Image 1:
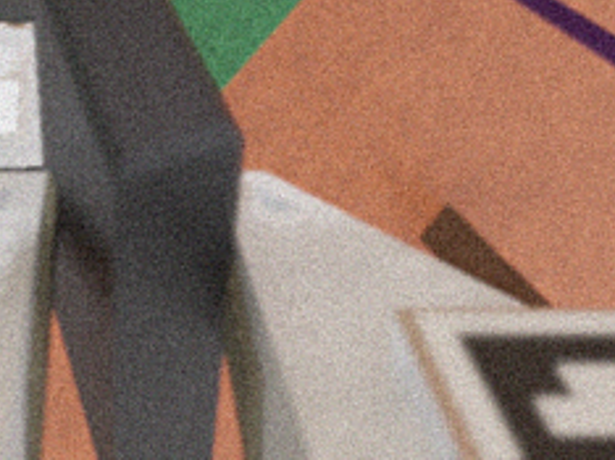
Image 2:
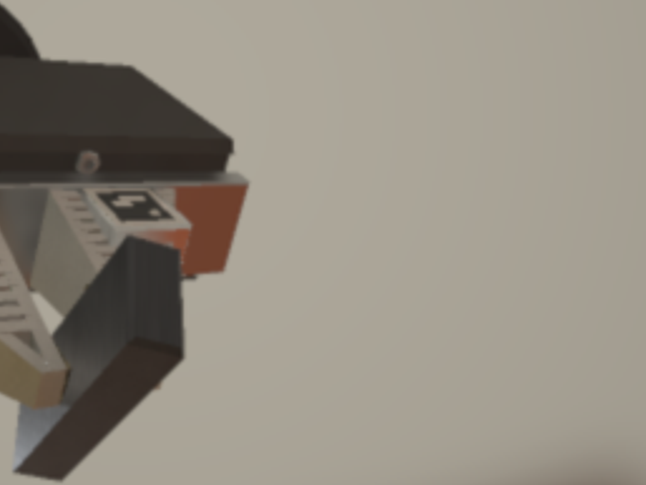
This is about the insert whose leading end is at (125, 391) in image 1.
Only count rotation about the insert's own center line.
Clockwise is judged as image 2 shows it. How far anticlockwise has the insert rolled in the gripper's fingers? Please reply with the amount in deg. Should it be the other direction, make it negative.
-20
